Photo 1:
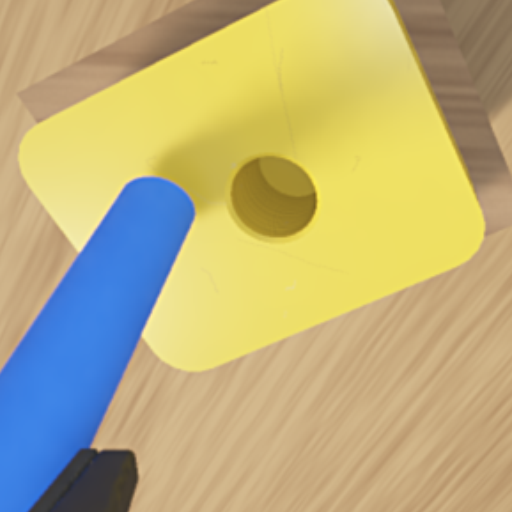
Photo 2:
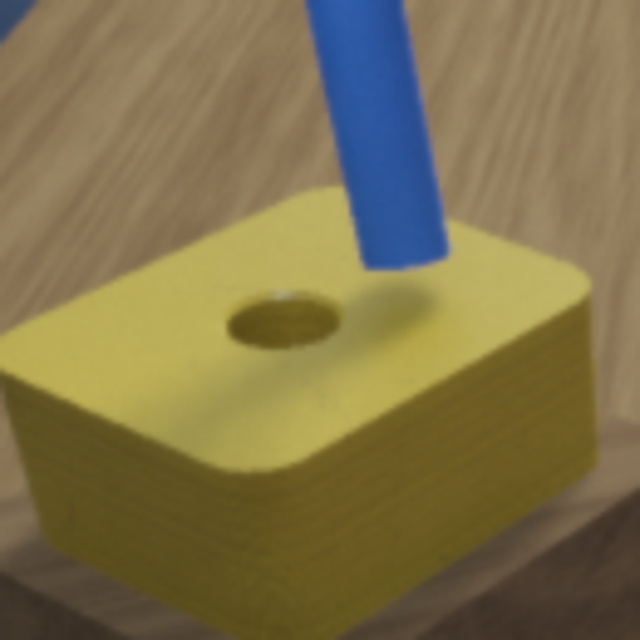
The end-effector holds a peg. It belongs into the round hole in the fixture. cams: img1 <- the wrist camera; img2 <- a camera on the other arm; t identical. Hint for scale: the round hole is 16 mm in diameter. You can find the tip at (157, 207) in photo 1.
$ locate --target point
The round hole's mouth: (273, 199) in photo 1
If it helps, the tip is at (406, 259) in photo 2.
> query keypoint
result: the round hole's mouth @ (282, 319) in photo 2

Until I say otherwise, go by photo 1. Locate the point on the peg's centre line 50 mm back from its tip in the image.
(17, 460)
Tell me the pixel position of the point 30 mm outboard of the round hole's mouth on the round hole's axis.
(230, 271)
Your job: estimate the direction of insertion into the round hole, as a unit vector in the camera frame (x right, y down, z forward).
[-0.02, -0.40, 0.91]
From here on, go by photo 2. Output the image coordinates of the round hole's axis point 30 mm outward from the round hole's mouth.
(243, 93)
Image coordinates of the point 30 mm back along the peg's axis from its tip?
(358, 20)
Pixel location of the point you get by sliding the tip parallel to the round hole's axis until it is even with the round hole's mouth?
(410, 291)
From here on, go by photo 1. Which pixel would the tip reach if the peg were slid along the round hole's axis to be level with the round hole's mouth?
(166, 199)
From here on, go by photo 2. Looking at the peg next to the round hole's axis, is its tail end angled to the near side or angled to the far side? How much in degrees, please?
Far side, 13°
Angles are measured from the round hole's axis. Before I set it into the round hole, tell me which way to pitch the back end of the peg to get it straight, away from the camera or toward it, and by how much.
Toward the camera by 13°
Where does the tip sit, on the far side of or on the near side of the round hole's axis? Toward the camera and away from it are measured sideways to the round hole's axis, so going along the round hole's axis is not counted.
Far side
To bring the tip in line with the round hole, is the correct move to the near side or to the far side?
Near side
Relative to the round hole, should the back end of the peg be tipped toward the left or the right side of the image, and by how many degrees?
Toward the right side, 4 degrees
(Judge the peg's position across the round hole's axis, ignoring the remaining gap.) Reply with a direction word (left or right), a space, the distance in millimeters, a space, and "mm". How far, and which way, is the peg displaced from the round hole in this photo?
right 18.5 mm
